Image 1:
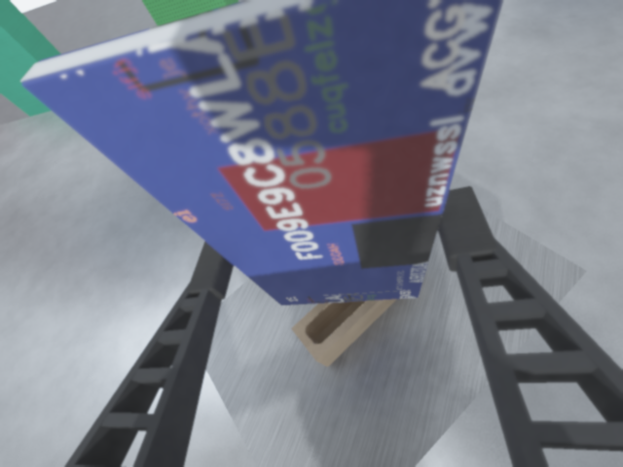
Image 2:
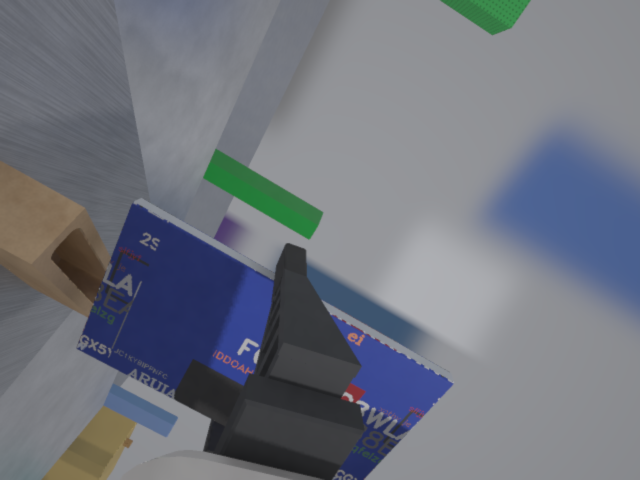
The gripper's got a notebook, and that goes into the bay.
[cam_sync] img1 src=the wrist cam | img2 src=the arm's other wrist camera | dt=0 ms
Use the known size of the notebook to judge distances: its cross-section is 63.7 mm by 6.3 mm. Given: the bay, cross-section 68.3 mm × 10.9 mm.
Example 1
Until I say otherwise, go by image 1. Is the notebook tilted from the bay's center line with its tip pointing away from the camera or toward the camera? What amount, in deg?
0°
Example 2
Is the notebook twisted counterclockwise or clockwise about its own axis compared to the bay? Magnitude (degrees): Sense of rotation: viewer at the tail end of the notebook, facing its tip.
clockwise, 40°
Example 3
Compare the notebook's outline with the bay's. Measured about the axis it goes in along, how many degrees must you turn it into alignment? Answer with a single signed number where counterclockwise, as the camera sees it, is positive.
+40 degrees
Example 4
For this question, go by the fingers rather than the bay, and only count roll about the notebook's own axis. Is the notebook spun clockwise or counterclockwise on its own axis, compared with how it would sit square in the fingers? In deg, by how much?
clockwise, 1°
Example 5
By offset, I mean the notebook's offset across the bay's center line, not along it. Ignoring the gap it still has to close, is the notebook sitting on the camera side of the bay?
Yes
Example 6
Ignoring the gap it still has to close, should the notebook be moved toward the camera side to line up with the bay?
No
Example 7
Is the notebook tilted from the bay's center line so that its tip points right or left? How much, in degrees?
0°
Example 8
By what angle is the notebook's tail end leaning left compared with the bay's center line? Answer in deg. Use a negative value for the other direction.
0
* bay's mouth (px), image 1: [361, 288]
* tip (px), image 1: [345, 295]
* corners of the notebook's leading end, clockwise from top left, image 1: [281, 293], [416, 284], [419, 298], [280, 306]
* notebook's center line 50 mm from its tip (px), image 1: [325, 248]
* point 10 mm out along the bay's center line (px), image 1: [360, 281]
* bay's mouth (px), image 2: [91, 277]
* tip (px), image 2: [106, 278]
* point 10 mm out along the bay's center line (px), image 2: [116, 290]
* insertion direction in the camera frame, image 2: [-0.86, -0.50, -0.09]
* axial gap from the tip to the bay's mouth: 7.4 mm
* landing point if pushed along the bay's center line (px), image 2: [86, 267]
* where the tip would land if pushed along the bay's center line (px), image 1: [347, 300]
